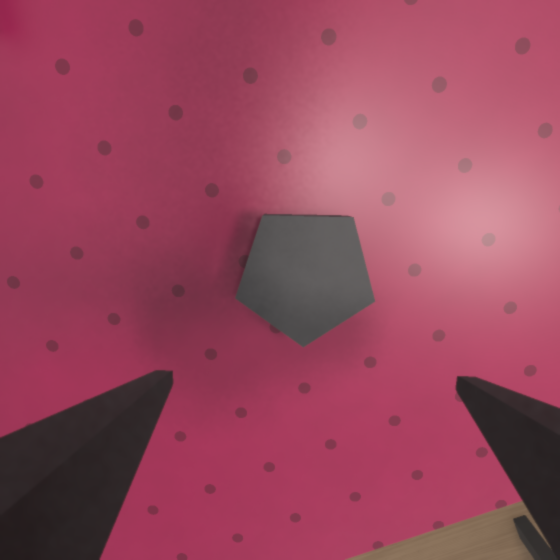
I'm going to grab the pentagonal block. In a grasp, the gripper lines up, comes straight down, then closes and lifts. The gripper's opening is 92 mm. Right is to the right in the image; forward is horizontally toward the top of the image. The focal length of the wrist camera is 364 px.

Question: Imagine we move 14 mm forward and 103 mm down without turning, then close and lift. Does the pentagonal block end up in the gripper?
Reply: Yes.

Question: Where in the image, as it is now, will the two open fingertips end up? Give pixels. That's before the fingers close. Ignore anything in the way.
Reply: [224, 272] and [380, 274]

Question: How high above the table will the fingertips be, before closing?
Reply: 6 mm

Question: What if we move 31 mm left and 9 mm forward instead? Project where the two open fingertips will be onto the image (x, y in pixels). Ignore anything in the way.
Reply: [77, 349] and [362, 354]

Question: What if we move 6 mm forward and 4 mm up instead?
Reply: [167, 364] and [464, 370]

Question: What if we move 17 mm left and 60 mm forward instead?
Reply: [101, 186] and [418, 190]

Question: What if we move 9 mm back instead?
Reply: [174, 402] and [453, 408]
